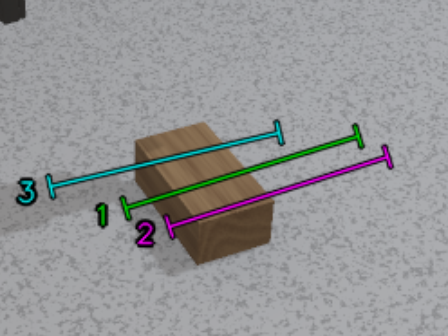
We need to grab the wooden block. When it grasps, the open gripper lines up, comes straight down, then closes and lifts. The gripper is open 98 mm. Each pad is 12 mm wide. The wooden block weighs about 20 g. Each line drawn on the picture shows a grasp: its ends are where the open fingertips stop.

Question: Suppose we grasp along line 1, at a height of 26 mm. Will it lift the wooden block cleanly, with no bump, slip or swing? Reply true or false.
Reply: false
